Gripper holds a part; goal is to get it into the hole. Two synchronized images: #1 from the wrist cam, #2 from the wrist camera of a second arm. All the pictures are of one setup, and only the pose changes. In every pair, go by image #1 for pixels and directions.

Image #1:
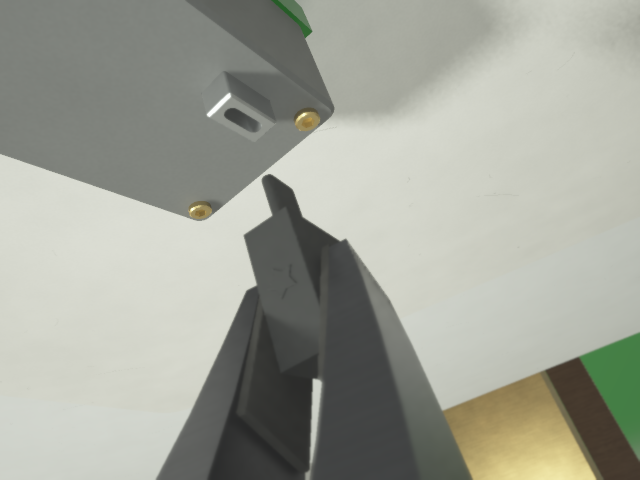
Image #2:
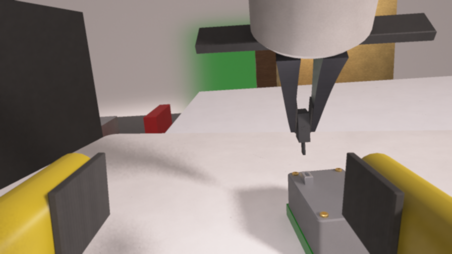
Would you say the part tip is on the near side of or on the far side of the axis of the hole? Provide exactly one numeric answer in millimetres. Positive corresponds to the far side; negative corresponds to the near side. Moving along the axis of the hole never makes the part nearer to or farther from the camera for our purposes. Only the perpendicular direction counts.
+1.0

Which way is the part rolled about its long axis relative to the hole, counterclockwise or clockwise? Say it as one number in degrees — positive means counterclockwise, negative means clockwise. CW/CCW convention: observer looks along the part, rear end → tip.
-7
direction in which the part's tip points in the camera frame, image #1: [-0.29, -0.80, 0.52]
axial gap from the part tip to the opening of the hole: 15.3 mm

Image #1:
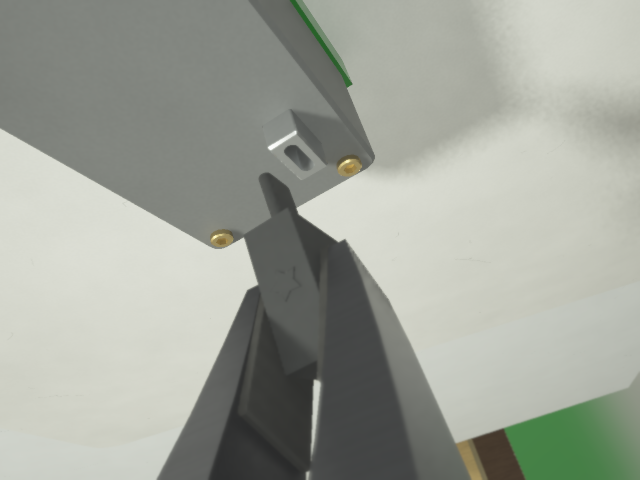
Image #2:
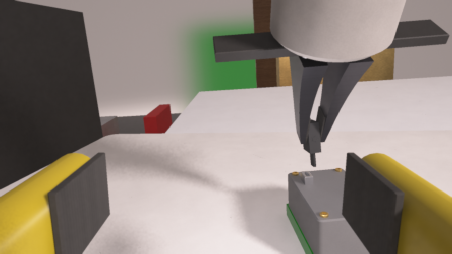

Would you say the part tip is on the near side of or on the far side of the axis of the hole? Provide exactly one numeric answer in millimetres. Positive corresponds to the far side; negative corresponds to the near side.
-5.5

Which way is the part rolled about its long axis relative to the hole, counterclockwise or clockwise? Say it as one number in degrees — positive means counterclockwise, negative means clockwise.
0
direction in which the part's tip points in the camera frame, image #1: [-0.32, -0.82, 0.48]
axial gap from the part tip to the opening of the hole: 8.9 mm
